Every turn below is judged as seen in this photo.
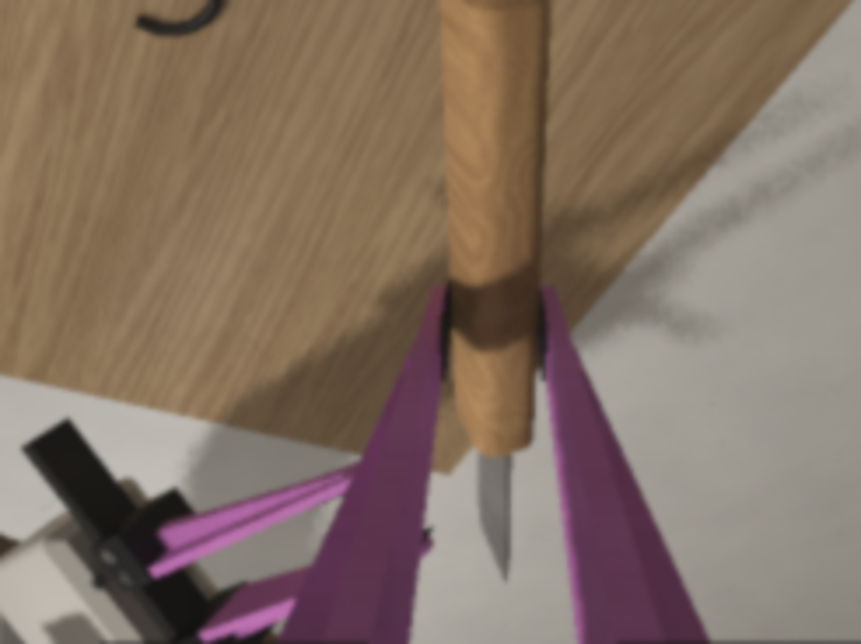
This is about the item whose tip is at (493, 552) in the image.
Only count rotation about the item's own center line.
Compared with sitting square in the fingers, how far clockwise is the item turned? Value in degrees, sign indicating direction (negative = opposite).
-20
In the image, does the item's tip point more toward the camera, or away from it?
Away
